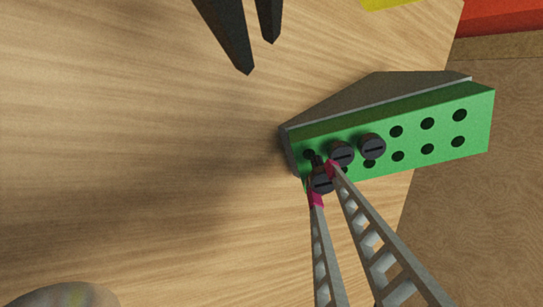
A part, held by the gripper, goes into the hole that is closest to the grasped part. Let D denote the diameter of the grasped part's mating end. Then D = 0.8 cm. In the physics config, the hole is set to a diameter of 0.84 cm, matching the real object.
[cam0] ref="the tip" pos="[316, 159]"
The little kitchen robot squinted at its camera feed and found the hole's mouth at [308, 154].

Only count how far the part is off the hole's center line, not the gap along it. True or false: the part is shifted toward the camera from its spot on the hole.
False

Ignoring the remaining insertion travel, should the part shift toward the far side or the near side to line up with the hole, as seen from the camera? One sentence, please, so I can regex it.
It should shift toward the near side.

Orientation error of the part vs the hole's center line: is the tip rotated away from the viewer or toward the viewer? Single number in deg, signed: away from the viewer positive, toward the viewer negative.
1.3

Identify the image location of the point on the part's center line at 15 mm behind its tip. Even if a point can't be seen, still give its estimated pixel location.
[320, 172]

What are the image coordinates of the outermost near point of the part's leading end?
[314, 154]

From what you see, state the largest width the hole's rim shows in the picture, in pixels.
13

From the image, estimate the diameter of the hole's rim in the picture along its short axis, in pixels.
11

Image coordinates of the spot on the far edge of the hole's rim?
[310, 159]

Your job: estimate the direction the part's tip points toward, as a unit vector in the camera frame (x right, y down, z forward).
[0.01, -0.46, 0.89]

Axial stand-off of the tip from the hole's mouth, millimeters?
4 mm

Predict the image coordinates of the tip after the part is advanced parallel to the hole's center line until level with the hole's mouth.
[315, 156]

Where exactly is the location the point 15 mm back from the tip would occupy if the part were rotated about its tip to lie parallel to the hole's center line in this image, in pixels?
[320, 172]
